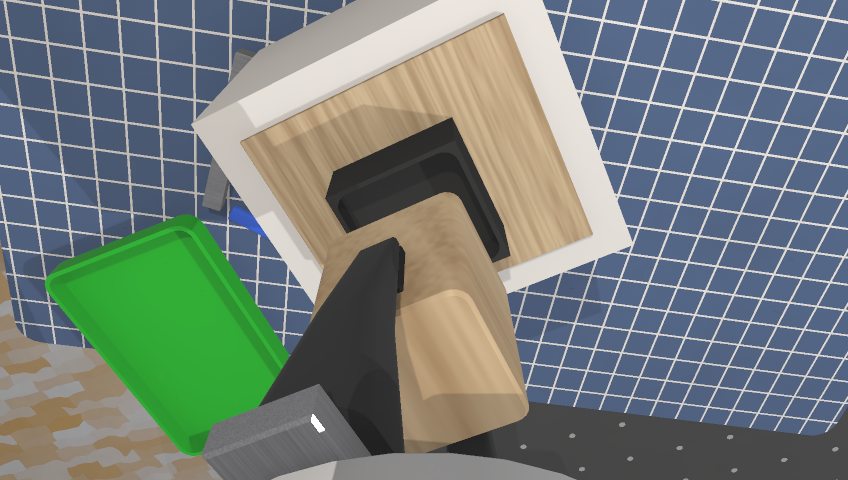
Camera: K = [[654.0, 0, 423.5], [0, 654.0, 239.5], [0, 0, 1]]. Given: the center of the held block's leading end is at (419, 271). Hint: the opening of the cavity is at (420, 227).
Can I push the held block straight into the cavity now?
Yes. It's lined up and straight, so push it straight in.

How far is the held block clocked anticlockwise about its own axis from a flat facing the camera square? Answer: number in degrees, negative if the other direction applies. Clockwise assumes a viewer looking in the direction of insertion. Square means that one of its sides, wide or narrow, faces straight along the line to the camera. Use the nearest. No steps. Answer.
26.4

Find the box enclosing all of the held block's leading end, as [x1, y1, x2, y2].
[327, 189, 506, 341]

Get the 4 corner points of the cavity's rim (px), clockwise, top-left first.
(332, 200), (452, 147), (504, 253), (392, 299)

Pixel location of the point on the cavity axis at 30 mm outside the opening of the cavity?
(419, 279)

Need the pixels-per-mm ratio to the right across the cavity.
3.2

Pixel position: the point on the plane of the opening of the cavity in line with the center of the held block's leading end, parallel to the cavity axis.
(419, 228)

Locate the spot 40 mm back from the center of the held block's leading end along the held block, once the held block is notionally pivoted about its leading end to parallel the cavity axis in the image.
(418, 363)
